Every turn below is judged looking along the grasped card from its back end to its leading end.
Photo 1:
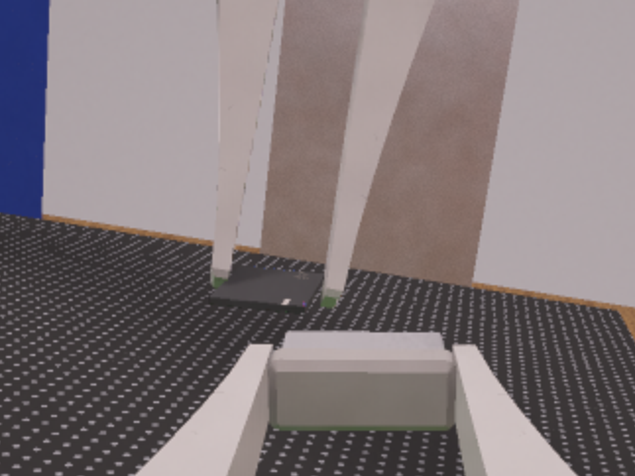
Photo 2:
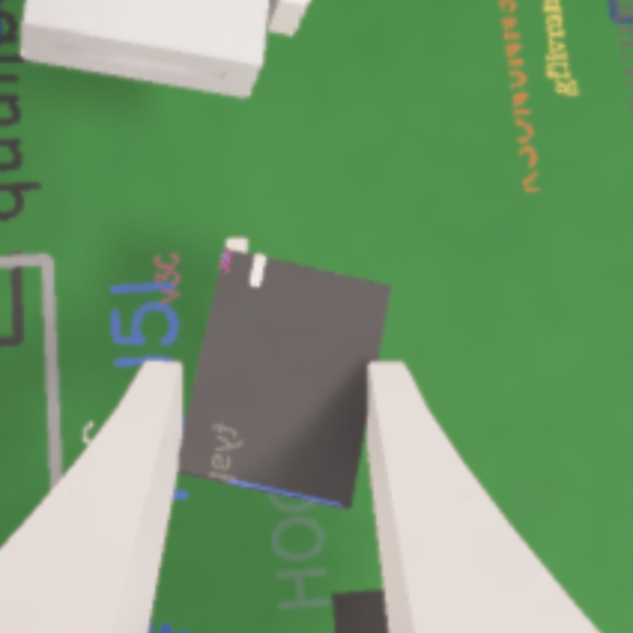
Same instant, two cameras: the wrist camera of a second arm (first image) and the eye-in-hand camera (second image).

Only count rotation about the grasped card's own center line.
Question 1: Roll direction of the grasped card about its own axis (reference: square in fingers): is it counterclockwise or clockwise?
Clockwise
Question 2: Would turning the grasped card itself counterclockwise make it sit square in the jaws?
Yes
